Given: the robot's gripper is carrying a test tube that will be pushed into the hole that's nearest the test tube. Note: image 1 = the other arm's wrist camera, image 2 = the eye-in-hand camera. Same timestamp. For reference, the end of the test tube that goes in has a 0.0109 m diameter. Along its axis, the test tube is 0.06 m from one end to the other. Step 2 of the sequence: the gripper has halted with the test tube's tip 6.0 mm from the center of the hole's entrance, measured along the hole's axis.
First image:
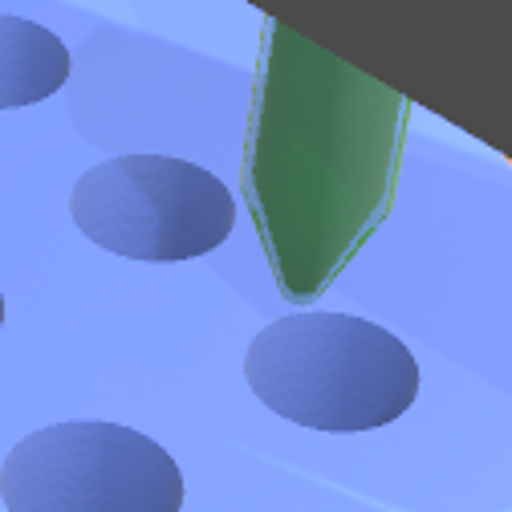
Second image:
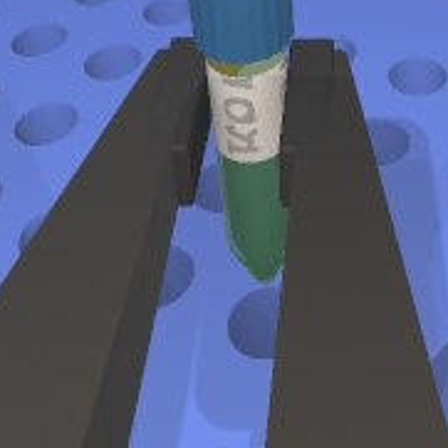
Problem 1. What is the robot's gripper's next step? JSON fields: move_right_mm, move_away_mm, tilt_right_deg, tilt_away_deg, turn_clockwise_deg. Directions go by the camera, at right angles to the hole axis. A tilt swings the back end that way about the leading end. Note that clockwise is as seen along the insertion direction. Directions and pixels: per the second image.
{"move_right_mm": -0.4, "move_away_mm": -3.2, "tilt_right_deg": -1, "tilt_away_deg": 1, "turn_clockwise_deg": 0}
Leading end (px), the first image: (299, 293)
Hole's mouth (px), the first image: (331, 370)
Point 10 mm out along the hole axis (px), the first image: (348, 266)
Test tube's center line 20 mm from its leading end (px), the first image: (336, 69)
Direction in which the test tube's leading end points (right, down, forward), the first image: [-0.09, 0.78, 0.62]
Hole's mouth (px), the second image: (268, 321)
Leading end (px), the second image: (265, 277)
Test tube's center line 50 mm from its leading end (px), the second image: (242, 17)
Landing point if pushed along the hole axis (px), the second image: (268, 303)
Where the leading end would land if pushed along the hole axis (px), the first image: (290, 355)
